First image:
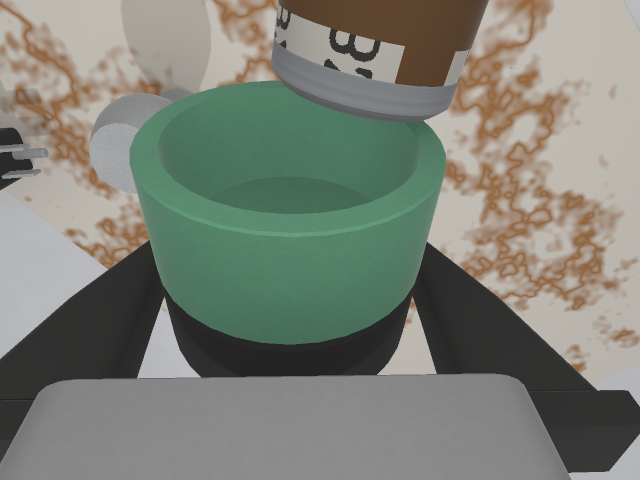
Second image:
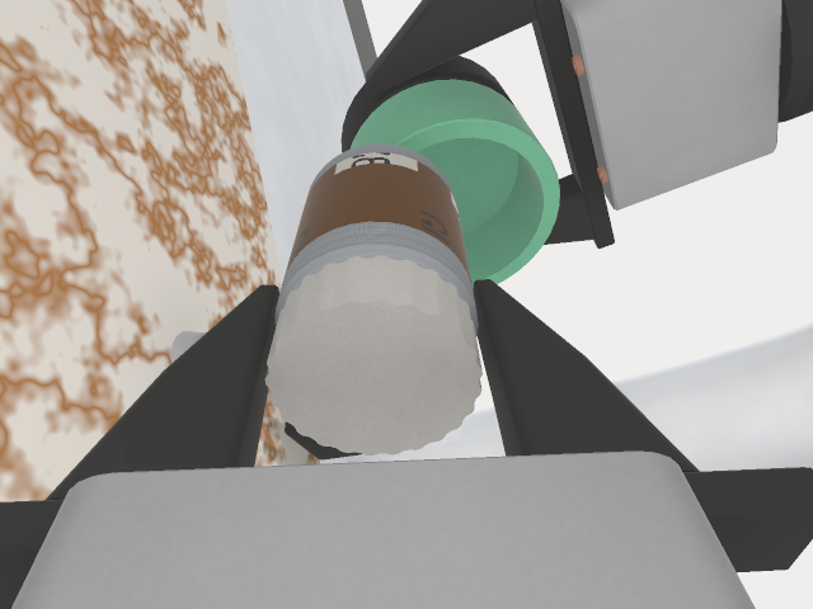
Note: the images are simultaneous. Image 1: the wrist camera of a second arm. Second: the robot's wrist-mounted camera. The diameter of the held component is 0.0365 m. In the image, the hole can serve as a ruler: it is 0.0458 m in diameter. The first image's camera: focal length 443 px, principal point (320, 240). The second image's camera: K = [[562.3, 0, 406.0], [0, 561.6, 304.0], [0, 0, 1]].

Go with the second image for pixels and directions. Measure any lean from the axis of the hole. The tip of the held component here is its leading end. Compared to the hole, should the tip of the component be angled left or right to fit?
Left.
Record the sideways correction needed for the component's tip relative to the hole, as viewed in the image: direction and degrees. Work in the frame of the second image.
Left, 6°
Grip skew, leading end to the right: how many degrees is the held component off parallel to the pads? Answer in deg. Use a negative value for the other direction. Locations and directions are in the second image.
2
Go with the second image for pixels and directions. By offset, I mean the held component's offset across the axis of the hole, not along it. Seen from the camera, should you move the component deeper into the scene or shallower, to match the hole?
Deeper
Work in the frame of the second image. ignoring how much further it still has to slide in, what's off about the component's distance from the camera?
it's too close
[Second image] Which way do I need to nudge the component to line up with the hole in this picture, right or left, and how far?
Right, 17.7 mm
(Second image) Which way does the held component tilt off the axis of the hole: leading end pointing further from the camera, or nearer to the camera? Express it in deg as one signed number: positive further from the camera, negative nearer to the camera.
8
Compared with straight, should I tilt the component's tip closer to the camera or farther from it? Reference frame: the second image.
Closer to the camera.
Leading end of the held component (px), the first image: (359, 89)
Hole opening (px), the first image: (291, 136)
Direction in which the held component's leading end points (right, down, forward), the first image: [-0.19, 0.80, 0.57]
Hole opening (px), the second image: (457, 220)
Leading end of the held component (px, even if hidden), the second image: (381, 213)
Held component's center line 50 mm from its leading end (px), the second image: (376, 348)
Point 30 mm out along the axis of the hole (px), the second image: (485, 297)
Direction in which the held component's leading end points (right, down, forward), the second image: [-0.02, -0.60, 0.80]
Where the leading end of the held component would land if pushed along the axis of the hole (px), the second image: (380, 206)
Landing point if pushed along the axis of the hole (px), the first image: (357, 102)
